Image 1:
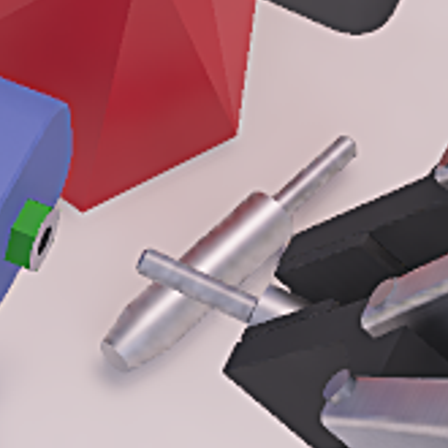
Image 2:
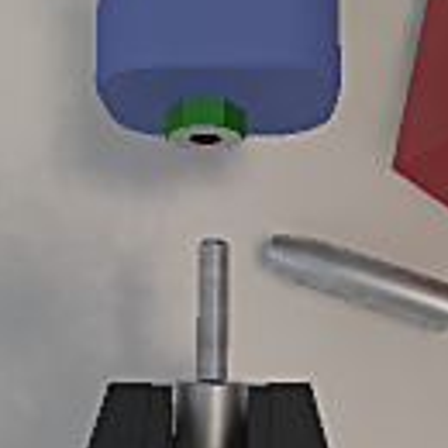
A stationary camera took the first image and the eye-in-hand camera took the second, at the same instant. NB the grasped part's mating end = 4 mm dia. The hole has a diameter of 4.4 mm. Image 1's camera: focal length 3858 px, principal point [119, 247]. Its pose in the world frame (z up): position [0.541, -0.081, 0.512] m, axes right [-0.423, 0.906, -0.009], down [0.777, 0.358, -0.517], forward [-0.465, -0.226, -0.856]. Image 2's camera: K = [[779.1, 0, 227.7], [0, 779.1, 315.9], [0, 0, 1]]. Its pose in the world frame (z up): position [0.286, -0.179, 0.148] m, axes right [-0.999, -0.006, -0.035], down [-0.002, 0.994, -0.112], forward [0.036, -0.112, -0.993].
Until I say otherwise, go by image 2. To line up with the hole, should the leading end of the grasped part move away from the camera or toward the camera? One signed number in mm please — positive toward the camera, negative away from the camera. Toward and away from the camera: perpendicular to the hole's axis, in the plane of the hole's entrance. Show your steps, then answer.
Image 2: tip at [214, 240], hole at [205, 138]
Image 1: tip at [140, 259], hole at [44, 239]
Let g be the gap along the axis, d the offset away from image 2's camera, and s the offset to the right in image 2
s ≈ 1.3 mm
In image 2 it looks 12.6 mm out along the axis: 0.94 g + 0.33 d = 12.6
In image 1 it looks -2.5 mm across the axis (down is positive): 0.53 d - 0.85 s = -2.5
Solving: g = 14.3 mm, d = -2.6 mm
=> -2.6

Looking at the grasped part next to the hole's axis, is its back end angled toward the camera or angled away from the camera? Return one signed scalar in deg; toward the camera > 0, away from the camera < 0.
-5

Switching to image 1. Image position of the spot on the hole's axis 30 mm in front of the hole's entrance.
[239, 317]

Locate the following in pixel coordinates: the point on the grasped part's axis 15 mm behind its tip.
[237, 303]

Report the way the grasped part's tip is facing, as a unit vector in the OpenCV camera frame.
[-0.90, -0.42, 0.15]

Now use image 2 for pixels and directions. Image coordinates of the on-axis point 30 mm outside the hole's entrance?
[203, 365]

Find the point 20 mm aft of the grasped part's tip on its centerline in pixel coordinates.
[211, 398]

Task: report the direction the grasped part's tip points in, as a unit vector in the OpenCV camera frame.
[0.02, -1.00, 0.02]

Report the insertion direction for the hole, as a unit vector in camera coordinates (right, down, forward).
[0.01, -0.99, 0.11]

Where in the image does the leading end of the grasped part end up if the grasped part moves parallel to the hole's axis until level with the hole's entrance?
[215, 132]

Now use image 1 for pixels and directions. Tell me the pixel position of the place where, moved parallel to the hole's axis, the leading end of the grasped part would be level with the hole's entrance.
[48, 222]
